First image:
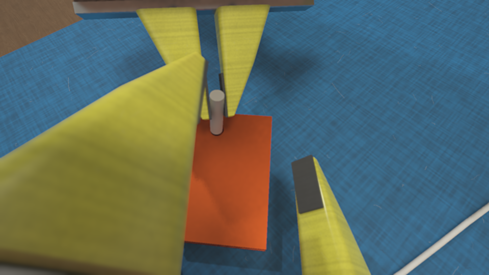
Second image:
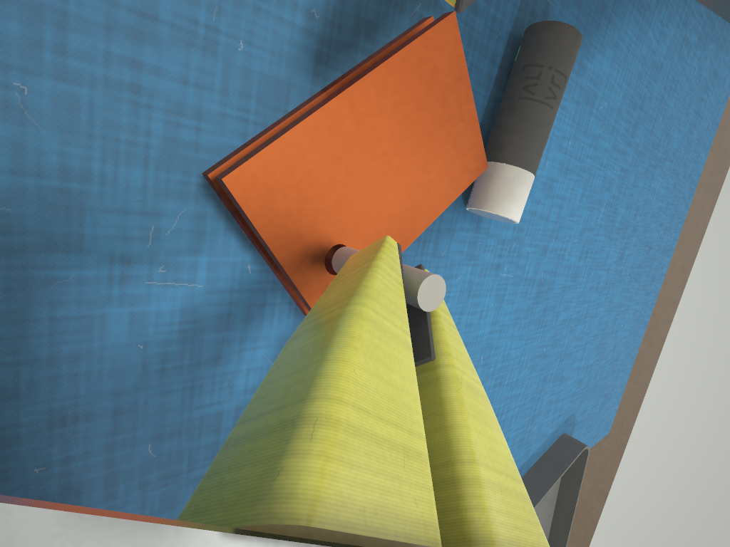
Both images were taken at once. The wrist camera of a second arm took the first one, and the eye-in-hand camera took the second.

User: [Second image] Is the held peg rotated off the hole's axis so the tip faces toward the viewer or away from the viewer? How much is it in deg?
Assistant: away, 7.4 degrees
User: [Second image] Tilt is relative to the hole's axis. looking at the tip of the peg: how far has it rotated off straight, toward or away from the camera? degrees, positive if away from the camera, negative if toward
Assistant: +7.4°
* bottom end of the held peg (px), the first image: x=216, y=129
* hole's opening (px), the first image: x=217, y=130
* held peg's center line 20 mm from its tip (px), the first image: x=216, y=111
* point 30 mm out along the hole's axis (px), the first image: x=211, y=103
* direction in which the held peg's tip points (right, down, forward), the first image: [-0.10, 0.53, 0.84]
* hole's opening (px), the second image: x=338, y=259
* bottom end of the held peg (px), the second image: x=344, y=260
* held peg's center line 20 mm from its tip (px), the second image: x=388, y=277
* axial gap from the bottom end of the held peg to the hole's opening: 2.2 mm
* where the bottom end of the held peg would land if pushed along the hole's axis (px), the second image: x=339, y=258
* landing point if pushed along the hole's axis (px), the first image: x=216, y=130
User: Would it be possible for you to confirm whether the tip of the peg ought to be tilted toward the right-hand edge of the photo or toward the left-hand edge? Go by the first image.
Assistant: It ought to be tilted toward the right-hand edge.
